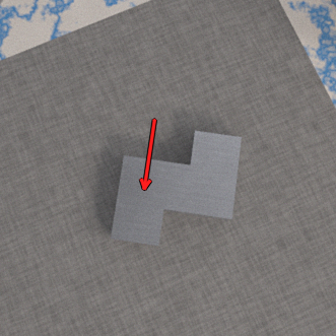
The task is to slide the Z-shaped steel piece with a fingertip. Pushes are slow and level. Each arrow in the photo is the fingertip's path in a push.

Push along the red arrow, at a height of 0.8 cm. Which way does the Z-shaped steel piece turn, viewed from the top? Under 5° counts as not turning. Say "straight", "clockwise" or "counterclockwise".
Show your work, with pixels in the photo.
The push goes from (154, 120) to (144, 188).
In the photo, it goes mostly down.
The center of mass is at (176, 188).
The push's line passes left of the center of mass.
Pushing down, left of the center of mass, turns it counterclockwise.
Answer: counterclockwise
